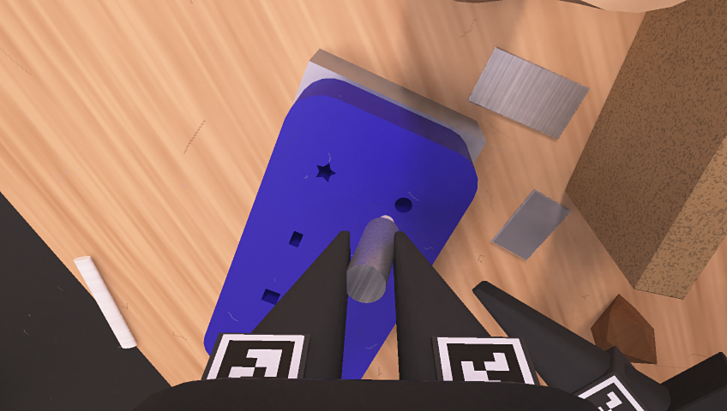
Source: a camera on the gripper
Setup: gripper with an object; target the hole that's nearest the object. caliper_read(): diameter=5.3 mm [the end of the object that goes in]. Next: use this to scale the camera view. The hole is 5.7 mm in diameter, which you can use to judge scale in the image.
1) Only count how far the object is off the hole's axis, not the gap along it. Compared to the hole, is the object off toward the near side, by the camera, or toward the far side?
Toward the far side, 2 mm.
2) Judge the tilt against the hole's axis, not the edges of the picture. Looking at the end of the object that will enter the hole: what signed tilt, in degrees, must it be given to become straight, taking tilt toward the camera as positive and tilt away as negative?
7°
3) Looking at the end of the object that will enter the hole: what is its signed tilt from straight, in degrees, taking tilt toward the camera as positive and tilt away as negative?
-7°
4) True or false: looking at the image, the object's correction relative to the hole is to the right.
True
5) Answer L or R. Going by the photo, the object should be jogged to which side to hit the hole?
R
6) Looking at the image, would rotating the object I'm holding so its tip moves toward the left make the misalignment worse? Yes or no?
No
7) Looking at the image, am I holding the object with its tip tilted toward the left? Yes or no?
No
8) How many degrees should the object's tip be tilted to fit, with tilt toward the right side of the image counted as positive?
-6°
